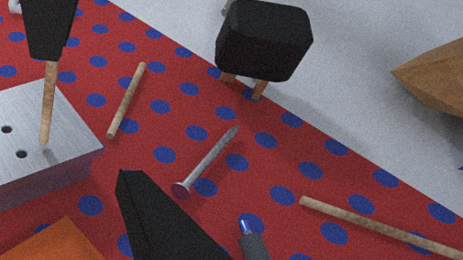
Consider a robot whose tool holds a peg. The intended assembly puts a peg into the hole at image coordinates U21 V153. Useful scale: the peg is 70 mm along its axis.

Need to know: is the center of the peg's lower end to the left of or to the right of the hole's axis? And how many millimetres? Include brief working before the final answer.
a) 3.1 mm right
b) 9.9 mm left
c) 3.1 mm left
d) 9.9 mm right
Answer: Tip at (43, 141), hole at (21, 153)
Gap along the axis ≈ 2.8 mm
Pushed straight in, it lands at (43, 145)
Its miss has a component of 21.5 px right
Scale that way ≈ 2.17 px/mm
Offset = 21.5 / 2.17 = 9.9 mm
=> d
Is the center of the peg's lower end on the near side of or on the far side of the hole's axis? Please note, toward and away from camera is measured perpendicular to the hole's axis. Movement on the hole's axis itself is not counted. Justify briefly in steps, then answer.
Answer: Tip at (43, 141), hole at (21, 153)
Gap along the axis ≈ 2.8 mm
Pushed straight in, it lands at (43, 145)
Its miss has a component of 8.5 px to the far side
Scale that way ≈ 1.63 px/mm
Offset = 8.5 / 1.63 = 5.2 mm
=> Far side
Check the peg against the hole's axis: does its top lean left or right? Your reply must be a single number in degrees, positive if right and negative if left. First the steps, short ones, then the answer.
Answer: Tip at (43, 141)
30 mm back along its center line: (49, 92)
If it were straight, that would be at (45, 90)
The difference has a component of 3.1 px right
At about 2.51 px/mm, that's 3.1 / 2.51 = 1.2 mm
Its top leans asin(1.2 / 30) = 2° that way, so its tip points left
=> 2
